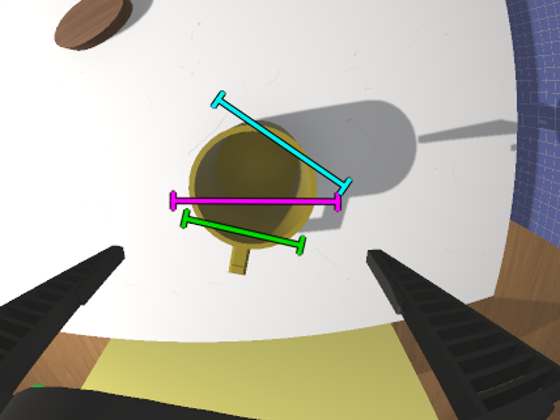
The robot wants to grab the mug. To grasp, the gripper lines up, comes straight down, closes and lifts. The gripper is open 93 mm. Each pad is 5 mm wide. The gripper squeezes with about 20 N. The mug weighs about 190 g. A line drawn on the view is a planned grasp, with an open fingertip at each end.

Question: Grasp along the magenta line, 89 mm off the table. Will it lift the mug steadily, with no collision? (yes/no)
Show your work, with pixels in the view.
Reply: Open fingertips: (173, 200) and (337, 201)
Way in: clear.
Between the pads: nothing. They close 8 mm short of it.
Answer: no
